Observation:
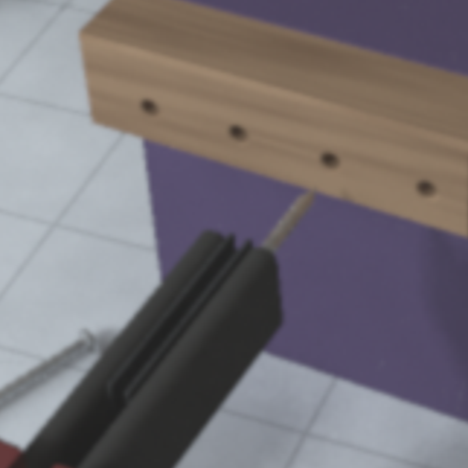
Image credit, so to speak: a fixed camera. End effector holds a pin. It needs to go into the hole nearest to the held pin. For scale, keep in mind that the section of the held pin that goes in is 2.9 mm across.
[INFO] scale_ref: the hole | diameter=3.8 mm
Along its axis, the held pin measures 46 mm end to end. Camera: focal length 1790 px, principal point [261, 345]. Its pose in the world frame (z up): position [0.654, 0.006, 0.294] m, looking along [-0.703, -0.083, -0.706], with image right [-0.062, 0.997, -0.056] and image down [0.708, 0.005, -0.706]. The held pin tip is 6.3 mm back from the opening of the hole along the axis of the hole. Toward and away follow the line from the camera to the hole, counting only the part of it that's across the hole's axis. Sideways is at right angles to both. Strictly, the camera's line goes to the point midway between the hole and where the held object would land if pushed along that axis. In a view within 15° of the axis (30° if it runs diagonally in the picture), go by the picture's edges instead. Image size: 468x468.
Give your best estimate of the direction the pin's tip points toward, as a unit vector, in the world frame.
[-0.89, 0.44, 0.04]

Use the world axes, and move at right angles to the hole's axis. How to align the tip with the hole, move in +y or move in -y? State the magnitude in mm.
0.0 mm

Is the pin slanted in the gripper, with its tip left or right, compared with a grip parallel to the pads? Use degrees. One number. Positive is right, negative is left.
0

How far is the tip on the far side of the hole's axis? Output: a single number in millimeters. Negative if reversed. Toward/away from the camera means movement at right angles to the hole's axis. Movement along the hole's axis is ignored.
+1.3

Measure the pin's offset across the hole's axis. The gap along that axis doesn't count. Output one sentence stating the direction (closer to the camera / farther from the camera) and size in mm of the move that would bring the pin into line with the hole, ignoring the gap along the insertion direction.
Move it 1.3 mm closer to the camera.

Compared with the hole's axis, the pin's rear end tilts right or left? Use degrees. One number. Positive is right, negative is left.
0

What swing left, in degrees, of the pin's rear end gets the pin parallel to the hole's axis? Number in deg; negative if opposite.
0

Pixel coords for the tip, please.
[315, 188]

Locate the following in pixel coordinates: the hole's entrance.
[330, 162]

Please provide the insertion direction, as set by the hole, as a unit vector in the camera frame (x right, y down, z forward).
[0.48, -0.64, 0.60]

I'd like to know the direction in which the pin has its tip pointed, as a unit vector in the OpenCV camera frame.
[0.50, -0.66, 0.56]

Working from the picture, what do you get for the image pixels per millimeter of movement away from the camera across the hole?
3.7

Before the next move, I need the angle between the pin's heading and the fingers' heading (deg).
0

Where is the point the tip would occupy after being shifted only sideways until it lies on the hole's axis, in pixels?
[315, 182]

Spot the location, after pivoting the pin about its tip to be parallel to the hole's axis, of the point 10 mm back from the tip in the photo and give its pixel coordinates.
[290, 220]

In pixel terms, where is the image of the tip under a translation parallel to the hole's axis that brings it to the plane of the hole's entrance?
[331, 168]
